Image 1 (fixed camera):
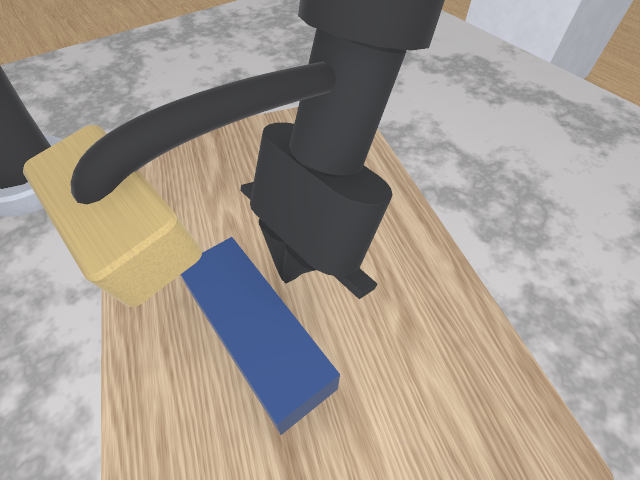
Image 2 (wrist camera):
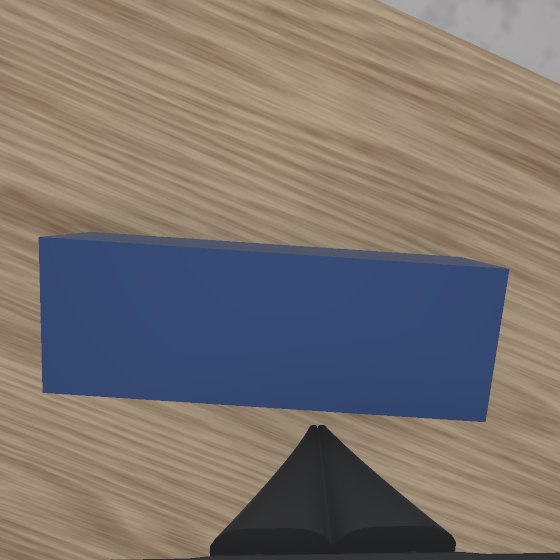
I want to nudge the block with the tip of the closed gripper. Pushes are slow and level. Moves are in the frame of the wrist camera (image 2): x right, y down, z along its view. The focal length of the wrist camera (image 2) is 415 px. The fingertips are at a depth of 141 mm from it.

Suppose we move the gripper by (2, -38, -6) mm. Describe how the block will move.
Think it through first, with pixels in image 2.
The push goes from (317, 435) to (326, 326).
In image 2, it goes mostly up.
The center of mass is at (270, 318).
The push's line passes right of the center of mass.
Pushing up, right of the center of mass, turns it counterclockwise.
Answer: It slides, and turns counterclockwise by about 20° (seen from above).
